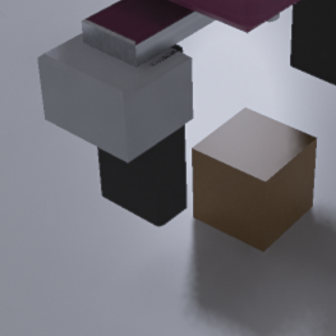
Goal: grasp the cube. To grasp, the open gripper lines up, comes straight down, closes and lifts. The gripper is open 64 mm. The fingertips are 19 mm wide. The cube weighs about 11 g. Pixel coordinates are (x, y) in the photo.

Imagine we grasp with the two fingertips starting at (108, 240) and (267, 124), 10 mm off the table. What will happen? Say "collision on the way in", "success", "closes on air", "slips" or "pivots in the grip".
success
